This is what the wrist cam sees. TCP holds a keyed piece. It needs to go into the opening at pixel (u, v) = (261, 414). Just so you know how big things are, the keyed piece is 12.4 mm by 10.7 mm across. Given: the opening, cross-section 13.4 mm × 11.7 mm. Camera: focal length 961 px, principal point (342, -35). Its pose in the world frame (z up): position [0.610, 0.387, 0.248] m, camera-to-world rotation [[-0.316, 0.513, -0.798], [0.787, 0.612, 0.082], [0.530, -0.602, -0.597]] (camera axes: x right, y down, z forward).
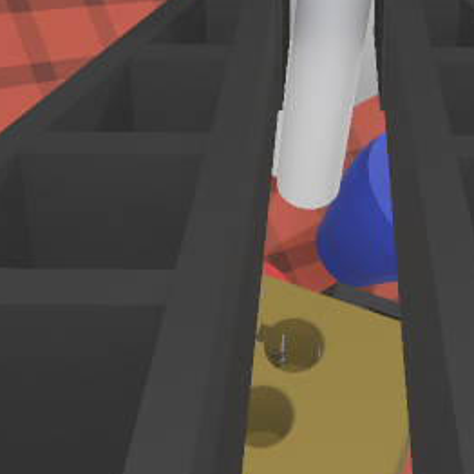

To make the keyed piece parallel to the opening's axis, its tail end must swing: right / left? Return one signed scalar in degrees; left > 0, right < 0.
4
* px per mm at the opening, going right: 5.5
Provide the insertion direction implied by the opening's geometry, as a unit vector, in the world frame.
[-0.03, 0.51, -0.86]
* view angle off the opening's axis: 29 degrees
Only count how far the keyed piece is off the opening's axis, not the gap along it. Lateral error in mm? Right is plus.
7.5 mm
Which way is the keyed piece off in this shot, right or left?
It's off to the right.
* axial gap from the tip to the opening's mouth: 43.7 mm
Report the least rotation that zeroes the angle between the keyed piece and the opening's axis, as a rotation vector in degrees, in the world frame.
[4, 0, 0]
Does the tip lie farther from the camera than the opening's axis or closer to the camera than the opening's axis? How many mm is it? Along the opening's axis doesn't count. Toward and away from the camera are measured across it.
farther, 16.0 mm
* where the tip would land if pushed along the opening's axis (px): (302, 335)
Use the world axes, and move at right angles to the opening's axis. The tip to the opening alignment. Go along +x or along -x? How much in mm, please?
+x, 17.6 mm
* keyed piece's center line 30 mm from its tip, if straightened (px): (313, 48)
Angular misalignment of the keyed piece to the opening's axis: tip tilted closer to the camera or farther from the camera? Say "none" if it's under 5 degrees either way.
none
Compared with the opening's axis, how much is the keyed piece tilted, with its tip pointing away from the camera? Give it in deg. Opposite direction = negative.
1
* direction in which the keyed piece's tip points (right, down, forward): [-0.11, 0.79, 0.60]
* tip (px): (308, 183)
